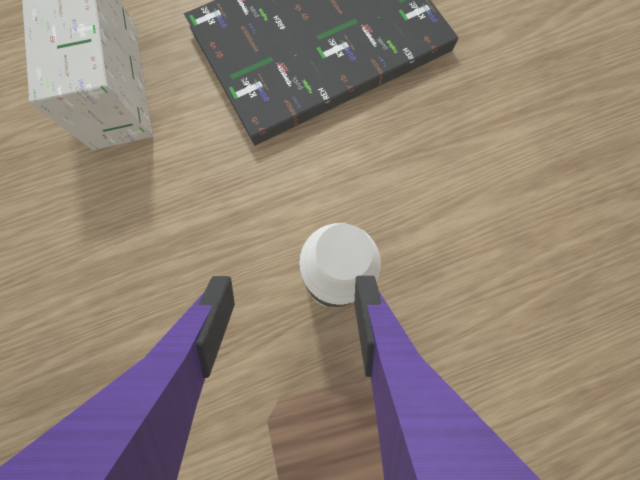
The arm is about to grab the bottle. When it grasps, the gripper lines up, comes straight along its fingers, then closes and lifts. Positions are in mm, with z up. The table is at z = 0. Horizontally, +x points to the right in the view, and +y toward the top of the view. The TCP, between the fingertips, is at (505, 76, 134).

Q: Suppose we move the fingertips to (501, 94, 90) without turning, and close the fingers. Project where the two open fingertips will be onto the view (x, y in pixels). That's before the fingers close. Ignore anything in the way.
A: (247, 264) and (337, 263)

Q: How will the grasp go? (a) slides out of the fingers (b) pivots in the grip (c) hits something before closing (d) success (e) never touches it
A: c
